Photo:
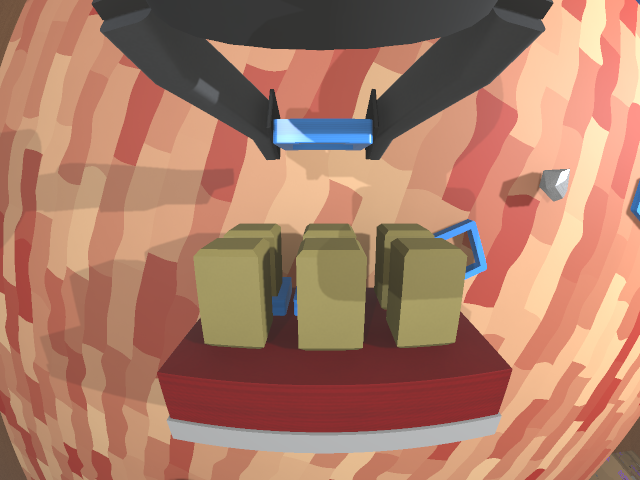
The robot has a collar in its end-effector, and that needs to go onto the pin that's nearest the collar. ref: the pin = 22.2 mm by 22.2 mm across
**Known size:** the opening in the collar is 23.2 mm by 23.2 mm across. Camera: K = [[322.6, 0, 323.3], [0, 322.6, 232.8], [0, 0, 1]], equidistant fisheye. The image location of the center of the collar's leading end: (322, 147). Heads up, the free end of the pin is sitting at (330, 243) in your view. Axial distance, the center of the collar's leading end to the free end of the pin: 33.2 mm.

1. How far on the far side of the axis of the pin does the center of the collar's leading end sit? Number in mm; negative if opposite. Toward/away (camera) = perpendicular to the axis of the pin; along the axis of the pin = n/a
6
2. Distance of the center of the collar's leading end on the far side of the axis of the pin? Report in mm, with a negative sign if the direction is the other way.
6
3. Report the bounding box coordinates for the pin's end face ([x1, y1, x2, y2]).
[302, 238, 360, 249]
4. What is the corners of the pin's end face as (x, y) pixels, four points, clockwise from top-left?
(305, 238), (354, 238), (360, 249), (302, 249)
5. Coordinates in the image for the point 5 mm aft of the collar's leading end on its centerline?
(322, 133)
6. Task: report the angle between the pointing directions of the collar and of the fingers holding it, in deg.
67°
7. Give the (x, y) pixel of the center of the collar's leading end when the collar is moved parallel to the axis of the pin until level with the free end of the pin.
(322, 239)
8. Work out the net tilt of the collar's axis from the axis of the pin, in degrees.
0°
